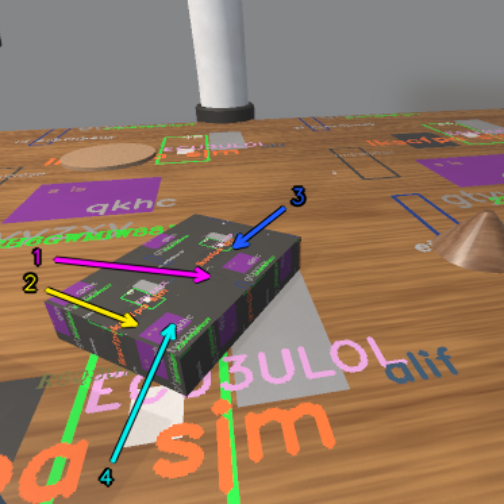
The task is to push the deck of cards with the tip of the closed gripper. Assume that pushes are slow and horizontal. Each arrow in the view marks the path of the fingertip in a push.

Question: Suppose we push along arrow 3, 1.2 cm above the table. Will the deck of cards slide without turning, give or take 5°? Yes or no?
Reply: Yes
